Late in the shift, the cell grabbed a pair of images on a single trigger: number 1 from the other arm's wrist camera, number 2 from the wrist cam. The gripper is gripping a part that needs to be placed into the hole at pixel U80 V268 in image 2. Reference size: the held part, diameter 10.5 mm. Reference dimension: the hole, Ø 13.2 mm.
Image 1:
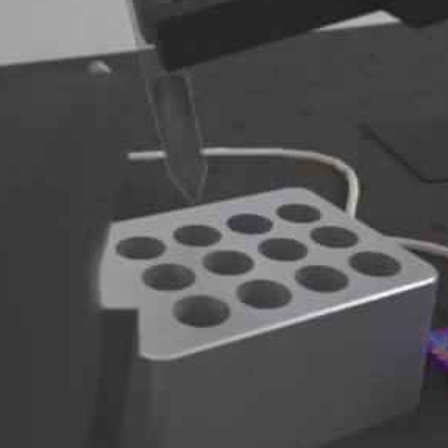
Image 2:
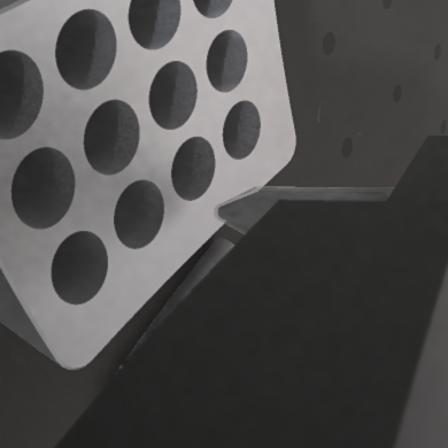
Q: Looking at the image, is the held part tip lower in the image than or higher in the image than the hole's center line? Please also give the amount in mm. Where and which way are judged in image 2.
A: Higher, 18.9 mm

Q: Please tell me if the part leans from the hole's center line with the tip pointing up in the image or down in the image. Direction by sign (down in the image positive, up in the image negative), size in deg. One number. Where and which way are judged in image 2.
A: 13

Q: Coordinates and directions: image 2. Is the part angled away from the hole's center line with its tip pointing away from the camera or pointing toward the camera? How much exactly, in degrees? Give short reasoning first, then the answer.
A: Tip at (217, 212)
10 mm back along its center line: (259, 213)
If it were straight, that would be at (253, 222)
The difference has a component of 4.1 px away from the camera
At about 3.08 px/mm, that's 4.1 / 3.08 = 1.3 mm
Its tail end leans asin(1.3 / 10) = 7° that way, so its tip points toward the camera
=> Toward, 7°

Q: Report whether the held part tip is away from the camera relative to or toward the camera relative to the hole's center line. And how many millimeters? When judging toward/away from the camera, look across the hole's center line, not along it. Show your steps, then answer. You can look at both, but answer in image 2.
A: Image 2: tip at (217, 212), hole at (80, 268)
Image 1: tip at (194, 200), hole at (298, 213)
Let g be the gap along the axis, d the offset away from image 2's camera, and s the offset downward in image 2
s ≈ -18.9 mm
In image 2 it looks 21.2 mm out along the axis: 0.63 g + 0.77 d + 0.1 s = 21.2
In image 1 it looks 0.9 mm out along the axis: 0.91 g + 0.1 d + 0.41 s = 0.9
Solving: g = 6.8 mm, d = 24.4 mm
=> Away, 24.4 mm
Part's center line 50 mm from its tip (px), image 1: (155, 29)
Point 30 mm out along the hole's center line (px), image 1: (306, 113)
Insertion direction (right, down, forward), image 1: [-0.02, 0.93, 0.37]
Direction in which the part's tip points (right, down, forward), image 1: [0.19, 0.85, 0.50]
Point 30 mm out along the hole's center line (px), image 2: (195, 321)
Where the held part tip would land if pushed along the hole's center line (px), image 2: (194, 205)
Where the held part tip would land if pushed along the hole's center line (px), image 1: (194, 222)

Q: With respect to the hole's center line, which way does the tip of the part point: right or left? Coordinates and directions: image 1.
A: Right

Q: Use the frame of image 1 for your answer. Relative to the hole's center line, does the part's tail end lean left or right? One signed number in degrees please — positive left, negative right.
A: 11

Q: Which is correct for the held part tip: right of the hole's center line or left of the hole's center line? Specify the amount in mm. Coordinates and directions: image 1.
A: Left, 29.2 mm

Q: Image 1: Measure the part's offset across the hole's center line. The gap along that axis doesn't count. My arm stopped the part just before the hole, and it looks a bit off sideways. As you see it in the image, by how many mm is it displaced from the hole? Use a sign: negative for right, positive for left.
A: +29.2 mm
